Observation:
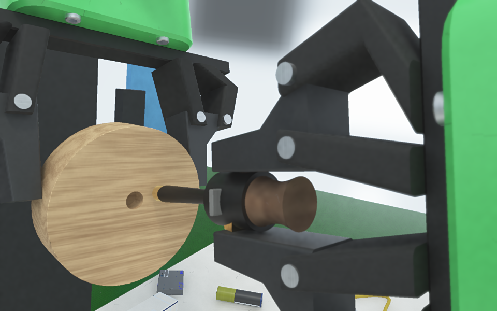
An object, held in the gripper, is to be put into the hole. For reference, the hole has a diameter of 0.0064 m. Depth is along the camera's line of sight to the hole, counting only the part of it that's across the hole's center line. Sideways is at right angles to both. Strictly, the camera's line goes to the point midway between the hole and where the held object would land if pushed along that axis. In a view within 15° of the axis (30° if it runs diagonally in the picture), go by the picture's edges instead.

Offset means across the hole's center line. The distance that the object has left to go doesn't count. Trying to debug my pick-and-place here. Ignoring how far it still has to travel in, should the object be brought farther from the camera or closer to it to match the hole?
Closer
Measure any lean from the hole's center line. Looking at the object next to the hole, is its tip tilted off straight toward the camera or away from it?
Its tip is tilted off away from the camera.
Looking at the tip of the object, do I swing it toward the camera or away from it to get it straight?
Toward
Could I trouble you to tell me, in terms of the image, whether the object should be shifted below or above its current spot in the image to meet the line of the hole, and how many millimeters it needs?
Below, 6 mm
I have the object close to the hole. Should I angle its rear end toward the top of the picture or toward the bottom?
Bottom
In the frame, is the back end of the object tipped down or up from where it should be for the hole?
up
